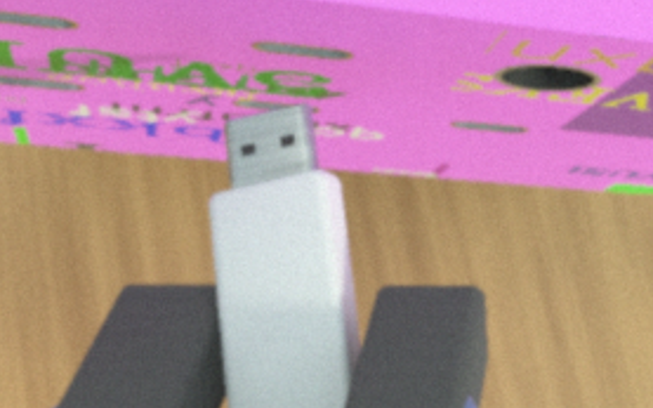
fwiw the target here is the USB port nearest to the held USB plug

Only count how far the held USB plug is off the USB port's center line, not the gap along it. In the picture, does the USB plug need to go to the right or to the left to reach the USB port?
It needs to go to the right.

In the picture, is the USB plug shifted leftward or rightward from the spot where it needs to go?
It's shifted leftward.

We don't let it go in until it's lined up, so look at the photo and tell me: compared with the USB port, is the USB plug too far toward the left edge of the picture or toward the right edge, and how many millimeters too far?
Toward the left edge, 2.4 mm

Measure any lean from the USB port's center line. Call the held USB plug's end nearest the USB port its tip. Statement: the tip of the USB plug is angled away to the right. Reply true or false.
false

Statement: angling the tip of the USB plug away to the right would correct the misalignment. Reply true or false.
true

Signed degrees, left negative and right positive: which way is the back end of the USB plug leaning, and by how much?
+15°
